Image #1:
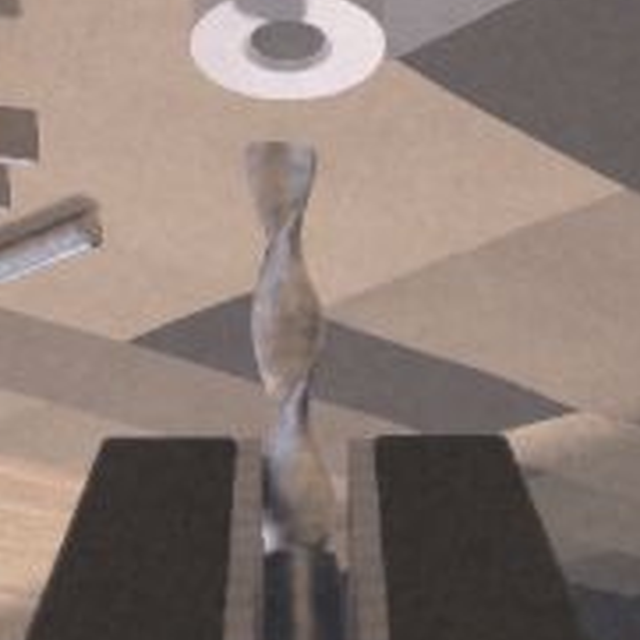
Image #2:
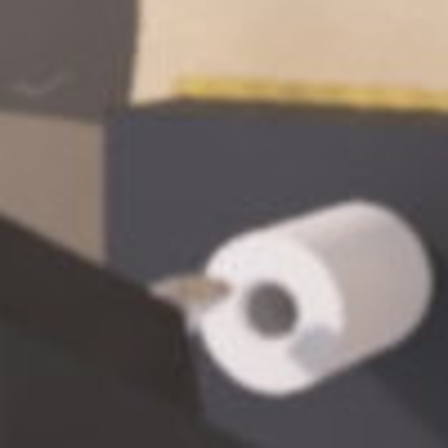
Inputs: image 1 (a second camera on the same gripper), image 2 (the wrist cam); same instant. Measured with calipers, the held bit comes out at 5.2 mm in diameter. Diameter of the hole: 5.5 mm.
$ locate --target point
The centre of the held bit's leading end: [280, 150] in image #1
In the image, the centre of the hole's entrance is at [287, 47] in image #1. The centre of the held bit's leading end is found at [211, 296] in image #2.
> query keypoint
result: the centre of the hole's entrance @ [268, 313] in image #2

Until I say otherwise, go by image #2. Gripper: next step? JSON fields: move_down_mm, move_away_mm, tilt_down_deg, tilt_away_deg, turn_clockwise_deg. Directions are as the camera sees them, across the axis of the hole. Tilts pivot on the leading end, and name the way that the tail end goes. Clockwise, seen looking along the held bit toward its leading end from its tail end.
{"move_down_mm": 3.2, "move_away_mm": -0.8, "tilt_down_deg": -1, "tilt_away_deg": -2, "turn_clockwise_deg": 0}
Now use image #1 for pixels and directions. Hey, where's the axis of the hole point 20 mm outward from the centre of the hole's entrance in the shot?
[288, 291]
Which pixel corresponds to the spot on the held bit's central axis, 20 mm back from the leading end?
[292, 400]
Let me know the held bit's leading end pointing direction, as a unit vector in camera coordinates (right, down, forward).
[-0.05, -0.92, 0.40]
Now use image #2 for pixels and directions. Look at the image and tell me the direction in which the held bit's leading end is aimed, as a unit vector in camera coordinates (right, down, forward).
[0.54, -0.19, 0.82]
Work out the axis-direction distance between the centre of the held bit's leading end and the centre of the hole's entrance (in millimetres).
7
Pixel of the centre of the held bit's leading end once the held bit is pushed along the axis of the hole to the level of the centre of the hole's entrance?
[248, 282]
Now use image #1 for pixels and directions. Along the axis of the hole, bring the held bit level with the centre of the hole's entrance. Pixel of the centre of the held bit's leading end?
[280, 71]
